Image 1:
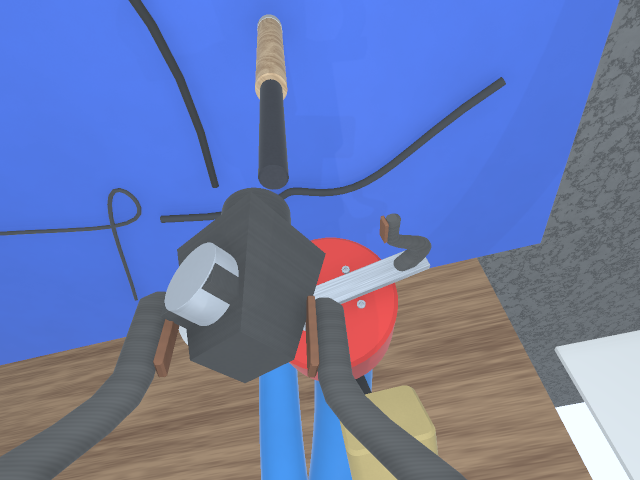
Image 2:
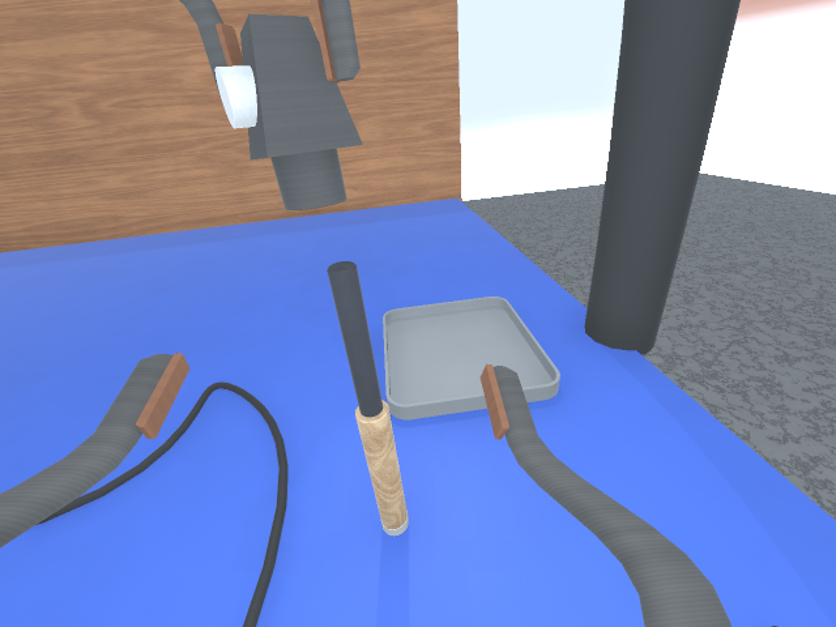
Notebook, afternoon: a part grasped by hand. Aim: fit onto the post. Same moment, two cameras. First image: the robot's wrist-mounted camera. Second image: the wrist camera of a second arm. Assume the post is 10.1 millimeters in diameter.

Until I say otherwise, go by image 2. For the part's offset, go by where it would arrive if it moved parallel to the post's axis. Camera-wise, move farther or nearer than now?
Nearer
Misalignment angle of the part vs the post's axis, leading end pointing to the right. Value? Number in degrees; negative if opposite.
1
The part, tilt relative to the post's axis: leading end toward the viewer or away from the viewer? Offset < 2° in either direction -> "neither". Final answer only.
toward
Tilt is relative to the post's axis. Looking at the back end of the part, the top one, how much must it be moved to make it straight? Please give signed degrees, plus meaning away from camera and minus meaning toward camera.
-4°
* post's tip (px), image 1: (273, 178)
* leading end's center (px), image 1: (256, 214)
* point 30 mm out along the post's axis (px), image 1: (275, 245)
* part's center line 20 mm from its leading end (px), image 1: (251, 266)
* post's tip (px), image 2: (341, 266)
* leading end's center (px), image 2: (316, 203)
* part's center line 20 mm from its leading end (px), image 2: (299, 132)
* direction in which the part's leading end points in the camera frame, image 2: [0.12, 0.89, 0.45]
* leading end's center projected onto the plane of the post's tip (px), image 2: (330, 263)
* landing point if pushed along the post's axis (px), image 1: (257, 172)
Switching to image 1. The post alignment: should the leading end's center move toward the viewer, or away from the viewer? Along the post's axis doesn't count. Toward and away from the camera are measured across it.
away
